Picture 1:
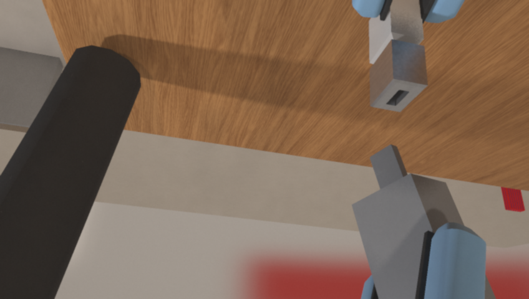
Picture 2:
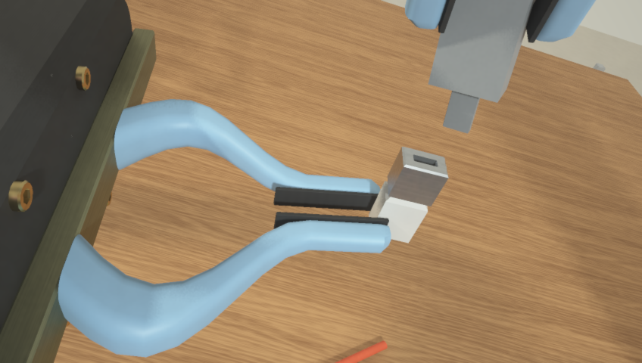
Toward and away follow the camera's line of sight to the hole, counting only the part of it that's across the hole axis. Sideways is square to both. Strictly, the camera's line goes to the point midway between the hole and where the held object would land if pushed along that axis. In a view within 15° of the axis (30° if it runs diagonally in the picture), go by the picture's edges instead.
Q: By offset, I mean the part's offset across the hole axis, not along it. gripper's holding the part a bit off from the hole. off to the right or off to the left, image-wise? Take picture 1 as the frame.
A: to the left
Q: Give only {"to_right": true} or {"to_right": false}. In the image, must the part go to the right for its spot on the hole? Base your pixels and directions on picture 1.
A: {"to_right": true}
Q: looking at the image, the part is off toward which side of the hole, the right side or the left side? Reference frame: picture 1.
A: the left side
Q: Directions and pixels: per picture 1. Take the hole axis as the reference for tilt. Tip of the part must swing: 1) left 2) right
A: 2
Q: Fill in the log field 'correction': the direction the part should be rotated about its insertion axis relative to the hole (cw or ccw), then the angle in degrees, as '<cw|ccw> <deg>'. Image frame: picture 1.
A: ccw 27
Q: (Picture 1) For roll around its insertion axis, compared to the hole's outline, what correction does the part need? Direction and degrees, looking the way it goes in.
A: Counterclockwise 27°
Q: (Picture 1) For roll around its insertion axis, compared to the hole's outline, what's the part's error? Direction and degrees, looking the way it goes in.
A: Clockwise 27°
